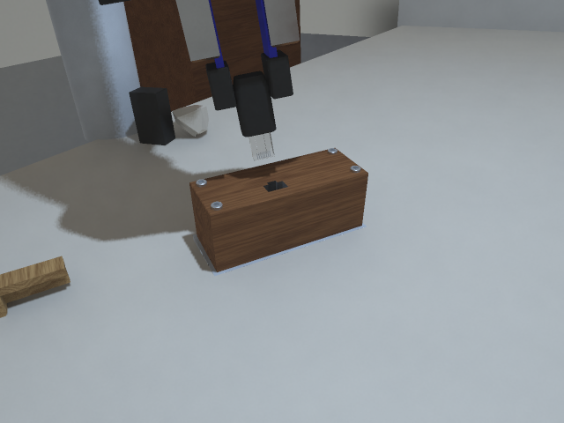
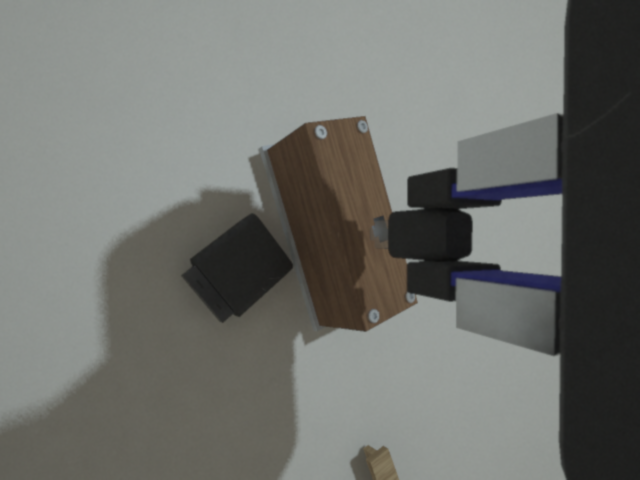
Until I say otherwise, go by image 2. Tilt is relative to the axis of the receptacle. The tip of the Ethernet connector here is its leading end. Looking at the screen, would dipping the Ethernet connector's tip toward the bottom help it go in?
Yes
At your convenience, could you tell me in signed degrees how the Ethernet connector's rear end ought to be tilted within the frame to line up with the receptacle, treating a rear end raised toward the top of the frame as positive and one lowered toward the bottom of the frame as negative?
+6°
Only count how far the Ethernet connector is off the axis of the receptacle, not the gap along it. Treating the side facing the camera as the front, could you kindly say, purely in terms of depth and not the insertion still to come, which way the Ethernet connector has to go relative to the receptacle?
Toward the back
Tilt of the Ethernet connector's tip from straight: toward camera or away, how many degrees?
Away, 9°
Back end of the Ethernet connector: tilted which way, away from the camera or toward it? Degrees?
Toward the camera, 9°
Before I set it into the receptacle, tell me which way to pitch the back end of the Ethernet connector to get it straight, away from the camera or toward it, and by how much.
Away from the camera by 9°
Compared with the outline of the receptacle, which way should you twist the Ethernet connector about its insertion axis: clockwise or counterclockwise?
Twist it counterclockwise.
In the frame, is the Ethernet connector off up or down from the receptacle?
down
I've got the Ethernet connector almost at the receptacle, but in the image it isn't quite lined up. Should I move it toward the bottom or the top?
top
